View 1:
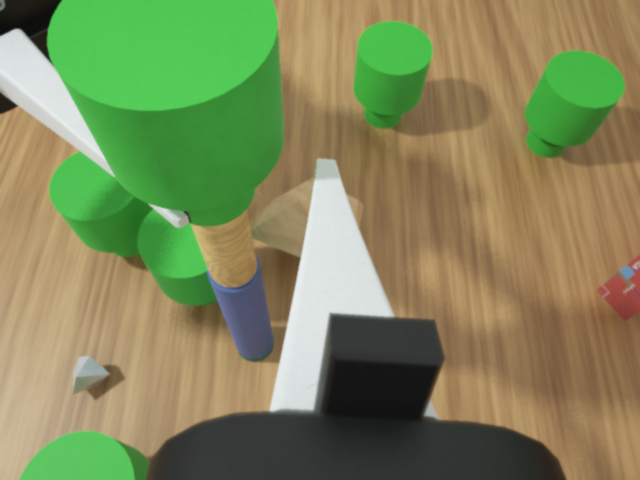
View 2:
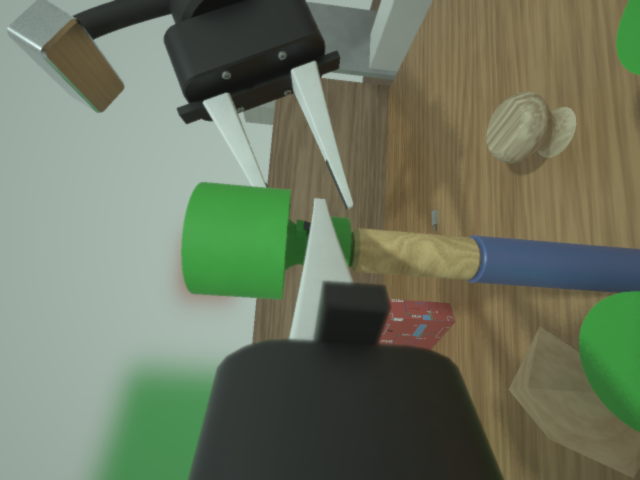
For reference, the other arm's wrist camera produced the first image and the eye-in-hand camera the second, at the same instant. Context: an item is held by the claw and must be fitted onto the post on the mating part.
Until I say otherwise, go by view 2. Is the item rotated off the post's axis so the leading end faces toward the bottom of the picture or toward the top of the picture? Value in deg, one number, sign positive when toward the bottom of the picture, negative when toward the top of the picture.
0
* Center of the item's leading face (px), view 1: (211, 188)
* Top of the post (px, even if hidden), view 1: (212, 193)
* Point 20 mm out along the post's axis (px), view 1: (202, 156)
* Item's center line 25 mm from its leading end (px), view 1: (197, 140)
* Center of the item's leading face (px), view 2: (345, 248)
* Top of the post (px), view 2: (351, 249)
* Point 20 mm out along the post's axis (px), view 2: (308, 246)
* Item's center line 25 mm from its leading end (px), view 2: (291, 244)
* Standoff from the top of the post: 2.7 mm
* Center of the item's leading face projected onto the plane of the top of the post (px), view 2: (351, 249)
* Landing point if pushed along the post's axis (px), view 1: (212, 193)

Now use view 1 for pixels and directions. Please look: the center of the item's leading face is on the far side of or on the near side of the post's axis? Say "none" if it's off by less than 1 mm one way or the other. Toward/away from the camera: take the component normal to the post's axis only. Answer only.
none

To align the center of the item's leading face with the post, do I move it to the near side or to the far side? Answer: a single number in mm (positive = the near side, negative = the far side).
-0.1

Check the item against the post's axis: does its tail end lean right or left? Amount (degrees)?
0°
